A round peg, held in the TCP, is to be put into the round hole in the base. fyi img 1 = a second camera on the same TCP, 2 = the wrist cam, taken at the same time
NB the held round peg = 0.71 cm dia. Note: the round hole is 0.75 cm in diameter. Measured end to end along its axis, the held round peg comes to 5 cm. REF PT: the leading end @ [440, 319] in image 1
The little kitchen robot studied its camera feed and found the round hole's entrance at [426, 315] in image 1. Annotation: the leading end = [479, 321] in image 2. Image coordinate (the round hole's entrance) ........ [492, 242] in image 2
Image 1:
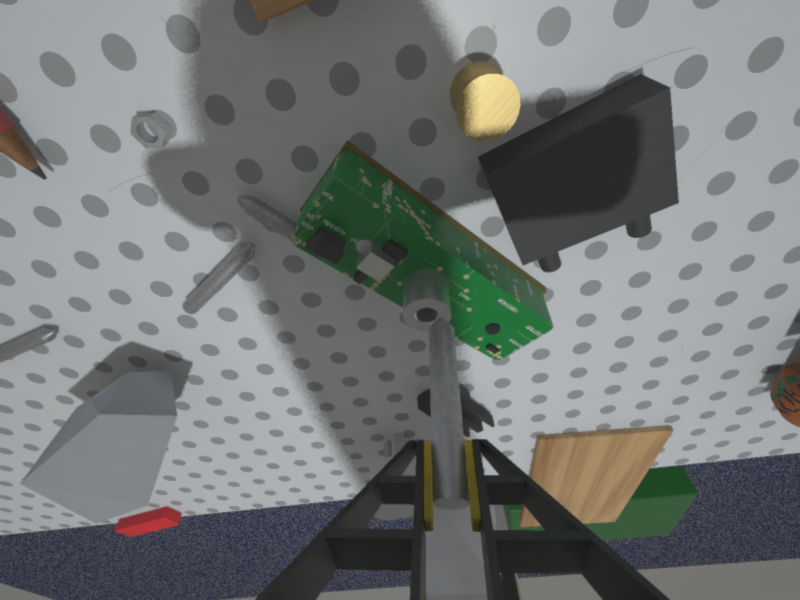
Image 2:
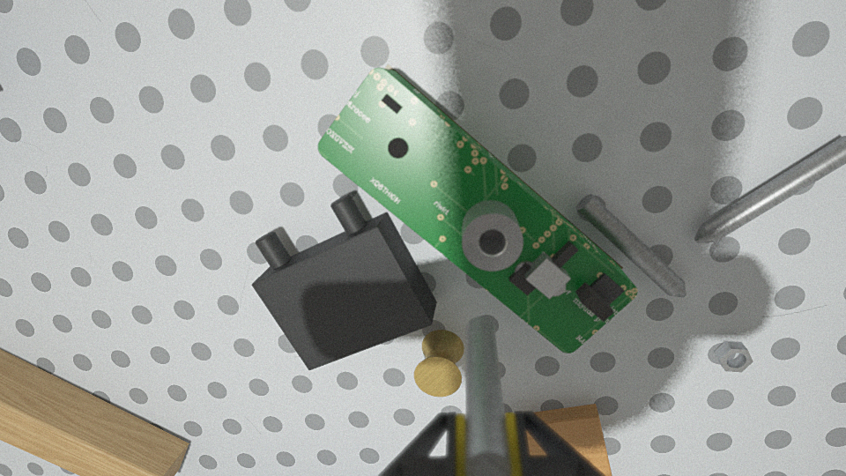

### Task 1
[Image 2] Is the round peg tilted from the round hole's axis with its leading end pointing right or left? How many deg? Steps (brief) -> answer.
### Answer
Leading end at [479, 321]
30 mm back along its center line: [483, 393]
If it were straight, that would be at [483, 393]
The difference has a component of 0.0 px right
At about 5.1 px/mm, that's 0.0 / 5.1 = 0.0 mm
Its tail end leans asin(0.0 / 30) = 0° that way
So: 0 degrees

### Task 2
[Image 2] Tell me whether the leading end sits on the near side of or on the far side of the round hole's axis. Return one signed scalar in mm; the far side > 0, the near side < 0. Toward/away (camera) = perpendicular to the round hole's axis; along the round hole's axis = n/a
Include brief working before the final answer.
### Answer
Image 2: leading end at [479, 321], round hole at [492, 242]
Image 1: leading end at [440, 319], round hole at [426, 315]
Let g be the gap along the axis, d the offset away from image 2's camera, and s the offset to the right in image 2
s ≈ -5.4 mm
In image 2 it looks 19.4 mm out along the axis: 0.32 g + 0.94 d + 0.06 s = 19.4
In image 1 it looks 1.0 mm out along the axis: 0.74 g - 0.67 d + 0.06 s = 1.0
Solving: g = 15.9 mm, d = 15.6 mm
So: 15.6
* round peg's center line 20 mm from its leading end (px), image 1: [444, 377]
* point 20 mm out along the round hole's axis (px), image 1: [428, 363]
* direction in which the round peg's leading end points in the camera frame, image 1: [0.04, -0.70, 0.71]
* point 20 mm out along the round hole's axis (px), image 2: [496, 269]
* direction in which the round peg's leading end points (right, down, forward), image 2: [0.09, -0.31, 0.95]
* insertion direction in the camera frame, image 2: [0.09, -0.31, 0.95]
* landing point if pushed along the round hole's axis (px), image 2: [478, 295]
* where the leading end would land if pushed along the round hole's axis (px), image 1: [438, 281]
